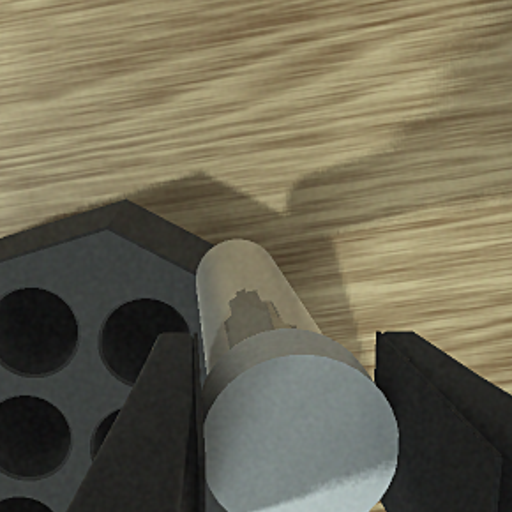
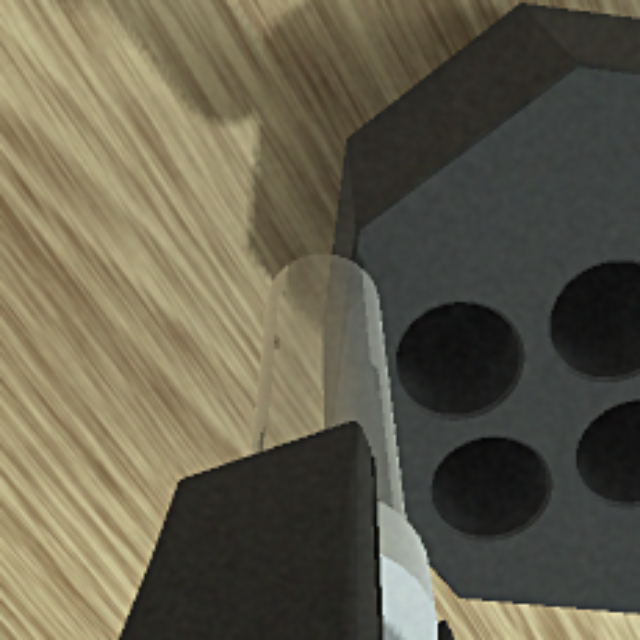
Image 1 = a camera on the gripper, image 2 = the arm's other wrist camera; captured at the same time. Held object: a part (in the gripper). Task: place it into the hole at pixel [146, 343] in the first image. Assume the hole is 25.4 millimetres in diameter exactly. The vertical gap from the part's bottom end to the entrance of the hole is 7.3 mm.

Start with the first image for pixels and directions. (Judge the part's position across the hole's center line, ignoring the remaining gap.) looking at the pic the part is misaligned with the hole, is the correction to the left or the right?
to the left

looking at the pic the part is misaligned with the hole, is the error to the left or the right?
to the right

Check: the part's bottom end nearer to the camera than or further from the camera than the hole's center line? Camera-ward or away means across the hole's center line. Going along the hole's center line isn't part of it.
nearer

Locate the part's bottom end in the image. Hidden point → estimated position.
(236, 278)

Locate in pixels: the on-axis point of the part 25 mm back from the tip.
(245, 302)

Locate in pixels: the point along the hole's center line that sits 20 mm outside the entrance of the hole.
(141, 367)

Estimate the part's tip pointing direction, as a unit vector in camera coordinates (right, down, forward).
[0.02, -0.20, 0.98]

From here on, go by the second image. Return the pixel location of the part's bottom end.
(322, 305)

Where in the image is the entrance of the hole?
(458, 362)

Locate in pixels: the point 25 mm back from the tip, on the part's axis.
(323, 360)

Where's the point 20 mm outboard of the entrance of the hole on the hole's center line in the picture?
(469, 407)

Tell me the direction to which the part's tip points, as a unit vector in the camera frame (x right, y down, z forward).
[-0.02, -0.48, 0.88]

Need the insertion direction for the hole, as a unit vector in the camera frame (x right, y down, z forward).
[-0.02, -0.49, 0.87]

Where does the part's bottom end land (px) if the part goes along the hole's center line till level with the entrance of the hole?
(322, 290)

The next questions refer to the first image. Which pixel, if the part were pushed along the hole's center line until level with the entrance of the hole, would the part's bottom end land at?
(234, 273)
